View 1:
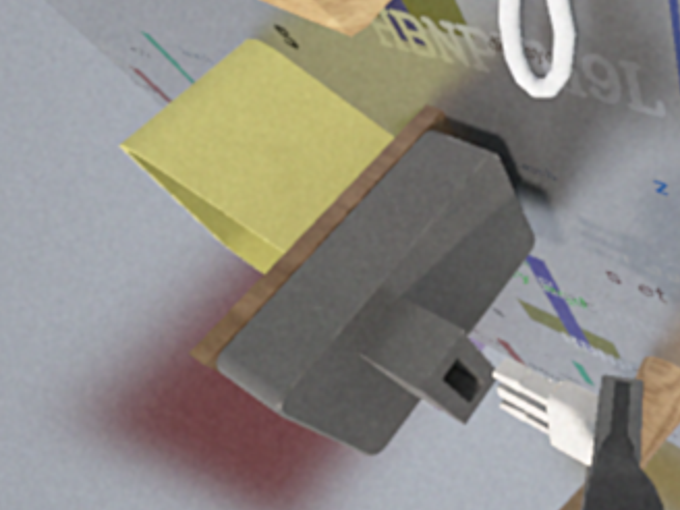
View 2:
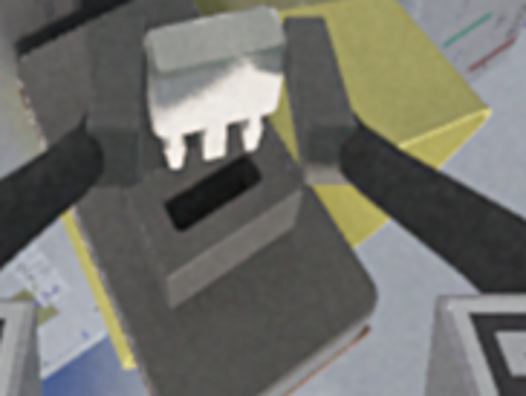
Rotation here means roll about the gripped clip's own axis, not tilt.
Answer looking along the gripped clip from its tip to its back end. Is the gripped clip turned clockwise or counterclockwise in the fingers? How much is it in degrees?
13 degrees clockwise
